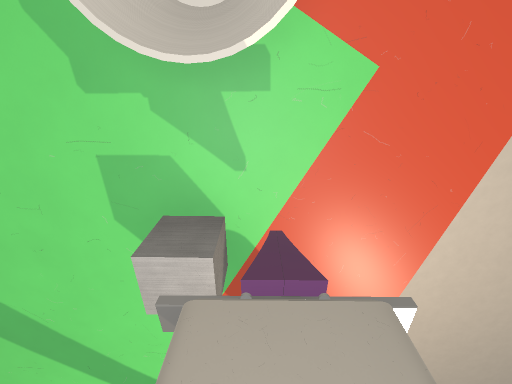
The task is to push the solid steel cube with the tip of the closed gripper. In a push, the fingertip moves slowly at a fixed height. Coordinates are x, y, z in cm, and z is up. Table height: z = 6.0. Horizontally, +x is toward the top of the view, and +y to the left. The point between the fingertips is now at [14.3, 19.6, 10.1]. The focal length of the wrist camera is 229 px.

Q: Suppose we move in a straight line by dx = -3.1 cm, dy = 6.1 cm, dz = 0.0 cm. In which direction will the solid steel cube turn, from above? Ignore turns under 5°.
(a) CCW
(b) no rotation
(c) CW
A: b

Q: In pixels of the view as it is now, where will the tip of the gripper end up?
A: [196, 269]

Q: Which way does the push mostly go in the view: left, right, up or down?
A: left

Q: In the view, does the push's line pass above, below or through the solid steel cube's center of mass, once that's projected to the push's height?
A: Through it
